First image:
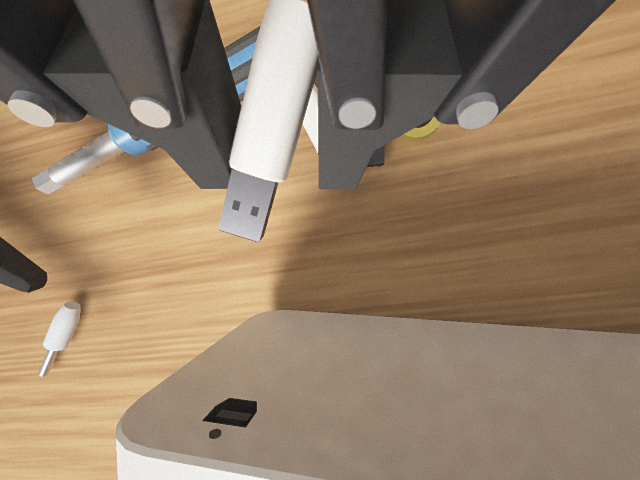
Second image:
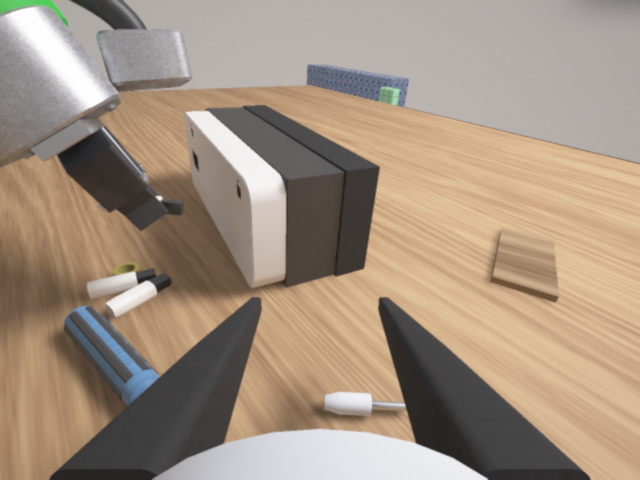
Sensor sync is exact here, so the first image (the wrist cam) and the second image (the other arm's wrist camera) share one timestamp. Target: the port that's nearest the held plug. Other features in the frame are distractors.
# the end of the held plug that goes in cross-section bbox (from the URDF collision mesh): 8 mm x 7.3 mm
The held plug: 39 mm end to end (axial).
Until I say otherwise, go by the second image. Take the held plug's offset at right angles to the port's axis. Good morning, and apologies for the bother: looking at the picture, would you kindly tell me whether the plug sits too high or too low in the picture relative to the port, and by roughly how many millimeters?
Too low, by 5.1 mm

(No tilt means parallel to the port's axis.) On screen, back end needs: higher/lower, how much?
Lower, 15°

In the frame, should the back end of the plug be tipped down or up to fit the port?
down

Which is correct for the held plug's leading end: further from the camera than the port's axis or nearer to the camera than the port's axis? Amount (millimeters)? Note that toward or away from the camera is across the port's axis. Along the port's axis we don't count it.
further, 2.1 mm

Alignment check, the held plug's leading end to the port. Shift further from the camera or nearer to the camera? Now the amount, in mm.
nearer, 2.1 mm

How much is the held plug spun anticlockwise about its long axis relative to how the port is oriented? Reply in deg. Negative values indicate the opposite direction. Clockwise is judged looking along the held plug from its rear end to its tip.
12

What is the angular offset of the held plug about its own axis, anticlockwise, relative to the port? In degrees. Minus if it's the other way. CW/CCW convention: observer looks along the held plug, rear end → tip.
12

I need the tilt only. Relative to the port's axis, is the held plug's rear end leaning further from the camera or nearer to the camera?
further

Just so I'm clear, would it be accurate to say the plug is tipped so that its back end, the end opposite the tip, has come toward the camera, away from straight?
No
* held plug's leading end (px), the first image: [243, 232]
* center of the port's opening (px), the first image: [233, 411]
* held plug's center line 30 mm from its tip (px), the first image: [284, 72]
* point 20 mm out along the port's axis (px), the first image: [232, 307]
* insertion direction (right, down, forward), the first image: [-0.01, 1.00, 0.07]
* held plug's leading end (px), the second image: [182, 208]
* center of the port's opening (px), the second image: [238, 191]
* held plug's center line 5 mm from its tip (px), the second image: [173, 207]
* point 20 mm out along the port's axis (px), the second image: [205, 196]
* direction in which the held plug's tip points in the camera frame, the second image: [0.97, 0.10, 0.23]
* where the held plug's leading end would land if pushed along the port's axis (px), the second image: [239, 200]
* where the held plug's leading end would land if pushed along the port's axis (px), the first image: [245, 395]

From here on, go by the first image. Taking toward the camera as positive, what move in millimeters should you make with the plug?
5.0 mm
